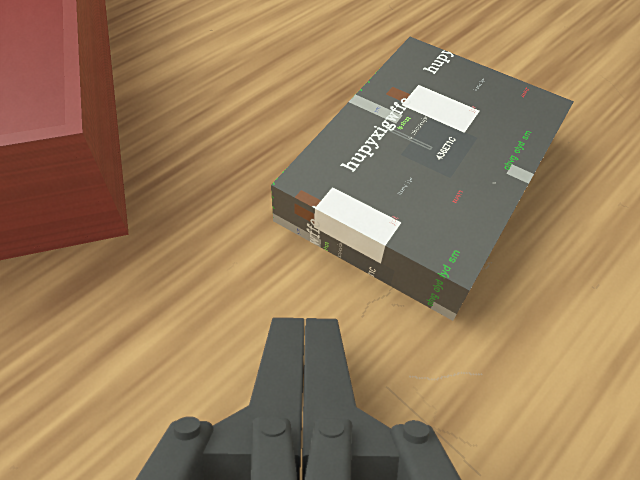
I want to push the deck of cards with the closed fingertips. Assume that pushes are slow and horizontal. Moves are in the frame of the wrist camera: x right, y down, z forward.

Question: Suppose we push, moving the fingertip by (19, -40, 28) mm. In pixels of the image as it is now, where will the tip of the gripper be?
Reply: (366, 197)

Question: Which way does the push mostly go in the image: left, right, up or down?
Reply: up

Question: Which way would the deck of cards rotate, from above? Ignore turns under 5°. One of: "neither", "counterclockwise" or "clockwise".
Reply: clockwise

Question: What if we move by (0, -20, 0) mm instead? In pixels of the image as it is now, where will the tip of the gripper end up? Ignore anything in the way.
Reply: (304, 263)

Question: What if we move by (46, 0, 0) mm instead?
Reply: (476, 338)
